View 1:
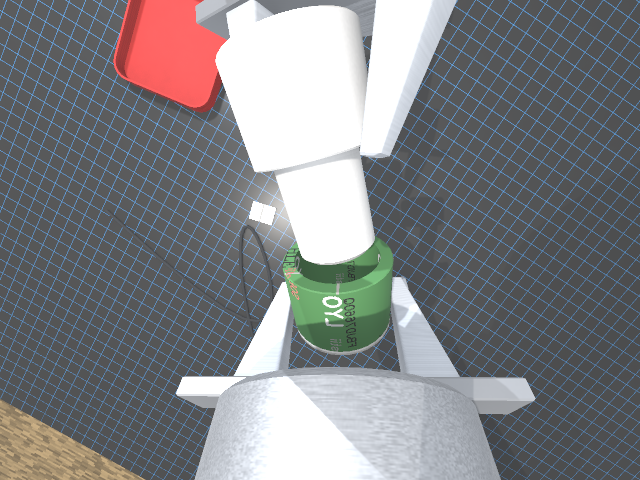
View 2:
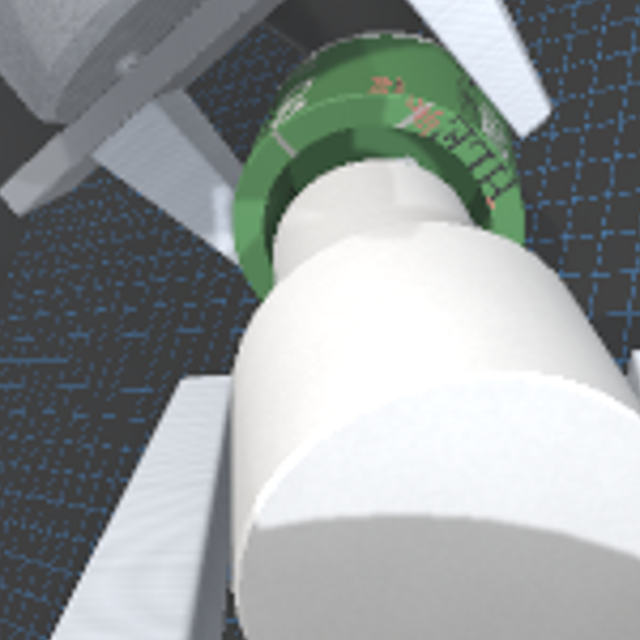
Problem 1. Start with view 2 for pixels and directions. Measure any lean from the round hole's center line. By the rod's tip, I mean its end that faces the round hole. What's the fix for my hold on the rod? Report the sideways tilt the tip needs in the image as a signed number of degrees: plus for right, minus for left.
10°

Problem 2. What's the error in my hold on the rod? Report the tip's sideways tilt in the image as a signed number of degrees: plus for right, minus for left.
-10°

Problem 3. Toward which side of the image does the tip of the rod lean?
Left

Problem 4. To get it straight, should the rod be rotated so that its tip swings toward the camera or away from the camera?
Toward the camera

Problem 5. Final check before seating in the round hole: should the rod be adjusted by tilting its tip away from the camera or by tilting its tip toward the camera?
It should be adjusted by tilting its tip 2° toward the camera.

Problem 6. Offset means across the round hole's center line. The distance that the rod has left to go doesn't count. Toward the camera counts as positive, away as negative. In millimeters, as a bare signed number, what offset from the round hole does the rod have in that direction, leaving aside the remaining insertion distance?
-1
